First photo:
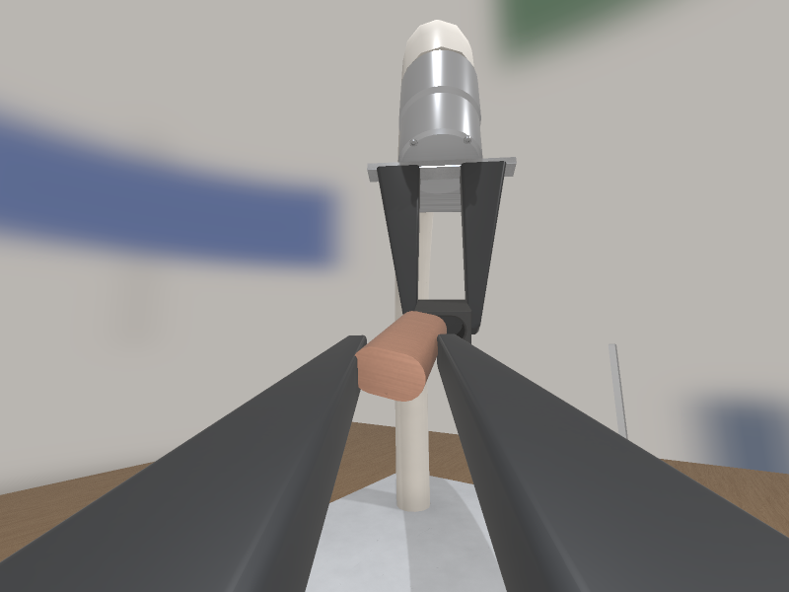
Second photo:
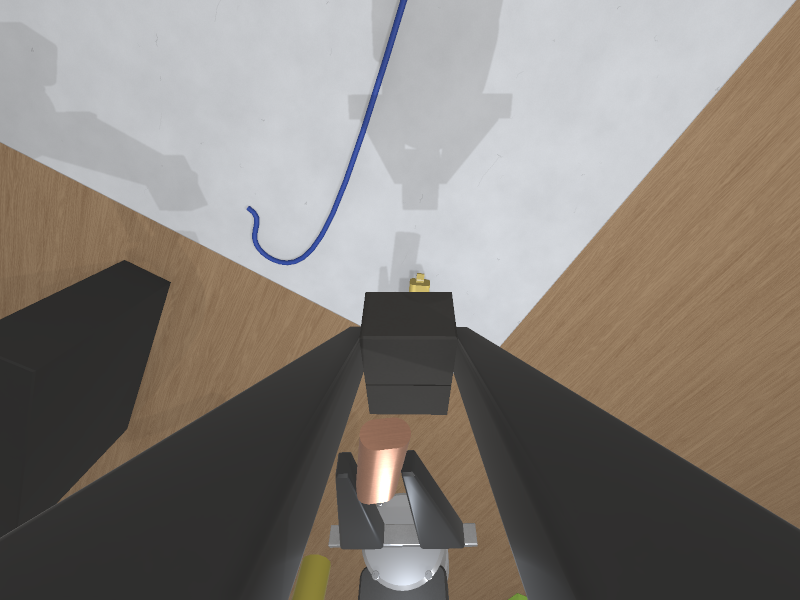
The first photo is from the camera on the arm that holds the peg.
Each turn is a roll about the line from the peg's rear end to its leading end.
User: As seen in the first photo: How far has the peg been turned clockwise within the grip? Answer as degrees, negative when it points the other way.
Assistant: +11
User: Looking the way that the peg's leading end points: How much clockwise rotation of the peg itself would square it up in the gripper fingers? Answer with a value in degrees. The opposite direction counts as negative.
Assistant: -11
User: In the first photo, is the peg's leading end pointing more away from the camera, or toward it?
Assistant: away
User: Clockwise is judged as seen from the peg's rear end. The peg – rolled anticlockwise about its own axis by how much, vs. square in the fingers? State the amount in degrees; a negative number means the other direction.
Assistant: -11
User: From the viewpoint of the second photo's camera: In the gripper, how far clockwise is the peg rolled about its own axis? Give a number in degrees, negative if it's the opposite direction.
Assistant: -11
